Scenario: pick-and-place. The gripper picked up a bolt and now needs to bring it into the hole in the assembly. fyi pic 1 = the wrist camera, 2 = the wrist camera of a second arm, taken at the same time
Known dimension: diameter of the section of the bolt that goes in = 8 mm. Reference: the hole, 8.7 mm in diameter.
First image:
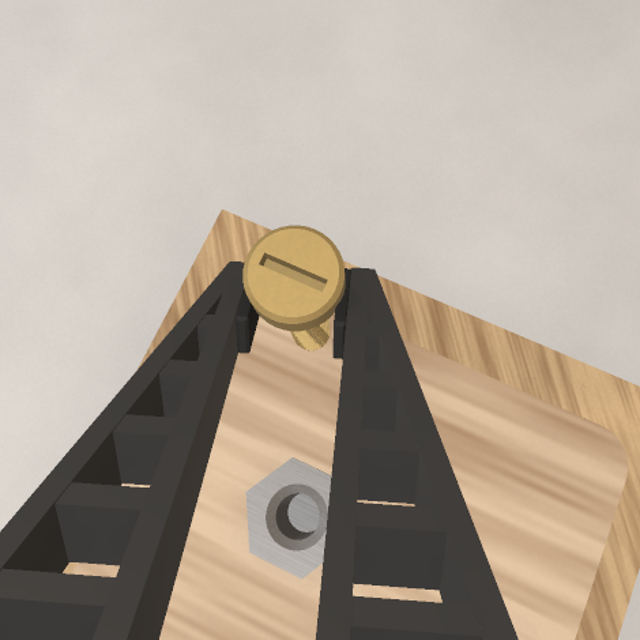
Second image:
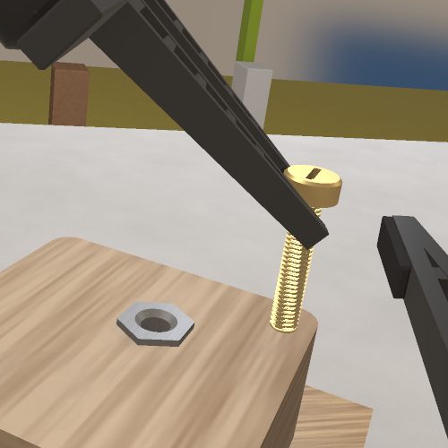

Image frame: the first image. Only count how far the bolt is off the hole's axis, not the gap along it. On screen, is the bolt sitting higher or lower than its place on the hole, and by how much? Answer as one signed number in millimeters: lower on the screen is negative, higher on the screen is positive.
+35.7 mm
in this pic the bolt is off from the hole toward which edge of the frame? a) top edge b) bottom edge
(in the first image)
a
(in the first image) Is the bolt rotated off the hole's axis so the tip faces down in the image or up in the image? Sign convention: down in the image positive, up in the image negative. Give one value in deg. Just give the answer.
0
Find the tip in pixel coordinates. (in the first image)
[311, 332]
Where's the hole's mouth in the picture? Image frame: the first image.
[296, 516]
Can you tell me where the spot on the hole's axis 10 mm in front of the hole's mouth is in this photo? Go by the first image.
[292, 519]
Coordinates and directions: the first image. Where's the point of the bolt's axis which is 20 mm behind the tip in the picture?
[305, 310]
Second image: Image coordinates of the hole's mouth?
[156, 320]
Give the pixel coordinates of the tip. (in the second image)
[283, 326]
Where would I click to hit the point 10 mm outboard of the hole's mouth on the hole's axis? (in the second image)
[160, 289]
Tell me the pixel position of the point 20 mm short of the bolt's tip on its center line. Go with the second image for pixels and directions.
[295, 263]
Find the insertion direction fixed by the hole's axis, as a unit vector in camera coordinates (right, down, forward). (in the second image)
[-0.12, 0.94, 0.33]
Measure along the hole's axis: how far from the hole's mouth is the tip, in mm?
3.9 mm
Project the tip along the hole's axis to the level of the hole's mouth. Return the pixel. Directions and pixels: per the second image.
[280, 337]
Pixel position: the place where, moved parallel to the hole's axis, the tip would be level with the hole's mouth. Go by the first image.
[312, 335]
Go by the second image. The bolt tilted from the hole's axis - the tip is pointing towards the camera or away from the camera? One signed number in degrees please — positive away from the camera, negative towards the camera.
0
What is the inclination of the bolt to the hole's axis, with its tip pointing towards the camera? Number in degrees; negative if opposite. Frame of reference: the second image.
0
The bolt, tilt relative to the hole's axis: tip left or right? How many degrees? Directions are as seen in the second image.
0 deg
